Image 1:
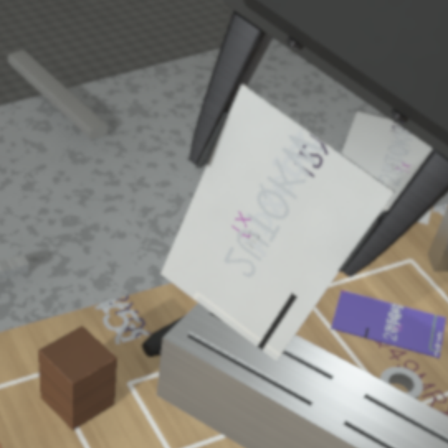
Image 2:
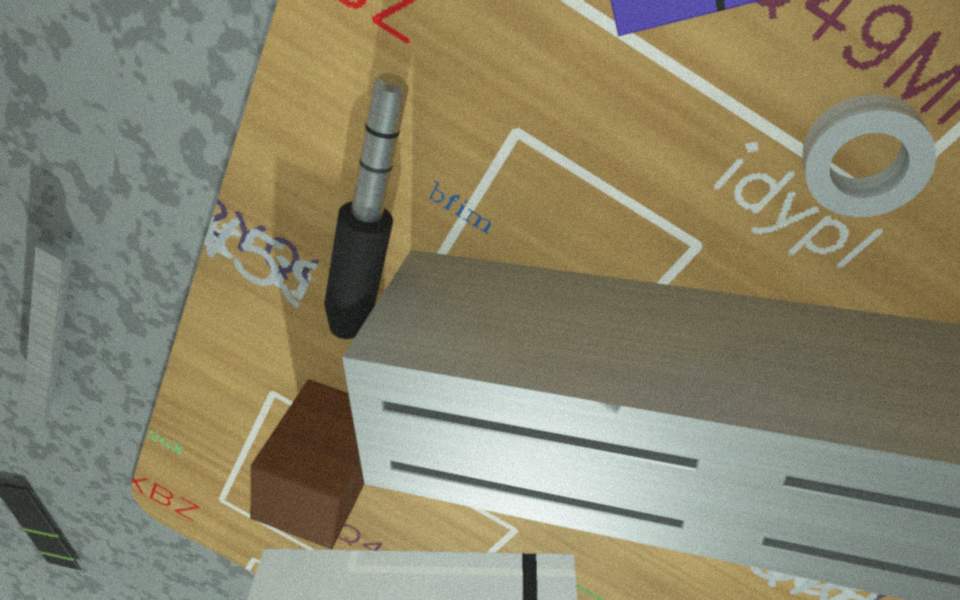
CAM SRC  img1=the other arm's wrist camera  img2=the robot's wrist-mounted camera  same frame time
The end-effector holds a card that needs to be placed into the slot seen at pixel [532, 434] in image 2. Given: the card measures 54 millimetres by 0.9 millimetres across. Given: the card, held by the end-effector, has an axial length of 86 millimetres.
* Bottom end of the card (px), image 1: (218, 316)
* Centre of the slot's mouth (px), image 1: (270, 343)
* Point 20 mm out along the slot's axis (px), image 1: (279, 307)
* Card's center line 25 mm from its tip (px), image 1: (242, 273)
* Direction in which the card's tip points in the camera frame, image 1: [-0.26, 0.50, 0.83]
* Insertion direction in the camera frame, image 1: [-0.06, 0.61, 0.79]
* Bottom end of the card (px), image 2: (417, 552)
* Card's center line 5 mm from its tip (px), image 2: (414, 577)
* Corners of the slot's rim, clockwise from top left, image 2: (383, 401), (697, 460), (695, 469), (384, 410)
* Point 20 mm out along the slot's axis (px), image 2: (505, 529)
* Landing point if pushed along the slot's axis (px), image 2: (447, 476)
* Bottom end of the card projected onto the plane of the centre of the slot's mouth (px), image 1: (212, 347)
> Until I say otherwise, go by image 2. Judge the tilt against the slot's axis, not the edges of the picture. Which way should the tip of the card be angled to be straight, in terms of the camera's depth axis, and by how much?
Toward the camera, 5°
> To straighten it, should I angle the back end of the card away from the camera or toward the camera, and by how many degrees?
Away from the camera, 5 degrees
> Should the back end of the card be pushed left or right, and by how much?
Left, 12°
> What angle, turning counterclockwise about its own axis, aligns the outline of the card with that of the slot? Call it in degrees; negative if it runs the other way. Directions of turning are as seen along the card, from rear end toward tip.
-1
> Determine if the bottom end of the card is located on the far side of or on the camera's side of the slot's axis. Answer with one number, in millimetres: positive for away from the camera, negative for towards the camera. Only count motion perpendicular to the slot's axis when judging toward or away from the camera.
+19.4
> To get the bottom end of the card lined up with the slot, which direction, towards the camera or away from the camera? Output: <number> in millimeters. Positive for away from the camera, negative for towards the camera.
-19.4
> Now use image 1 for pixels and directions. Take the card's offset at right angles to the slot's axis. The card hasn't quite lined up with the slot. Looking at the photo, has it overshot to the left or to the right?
It has overshot to the left.
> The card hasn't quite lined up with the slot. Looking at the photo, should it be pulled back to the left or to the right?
It should be pulled back to the right.
